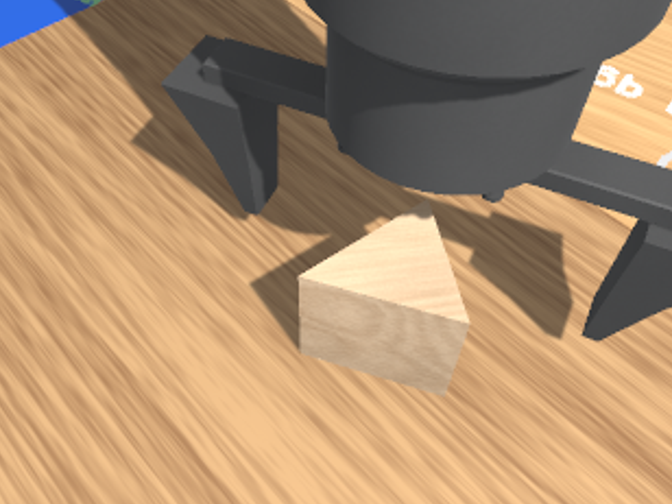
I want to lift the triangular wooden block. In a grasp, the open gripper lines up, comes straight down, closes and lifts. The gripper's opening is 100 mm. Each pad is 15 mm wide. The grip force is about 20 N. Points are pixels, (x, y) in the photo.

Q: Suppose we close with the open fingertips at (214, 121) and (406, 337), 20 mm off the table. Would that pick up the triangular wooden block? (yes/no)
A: no
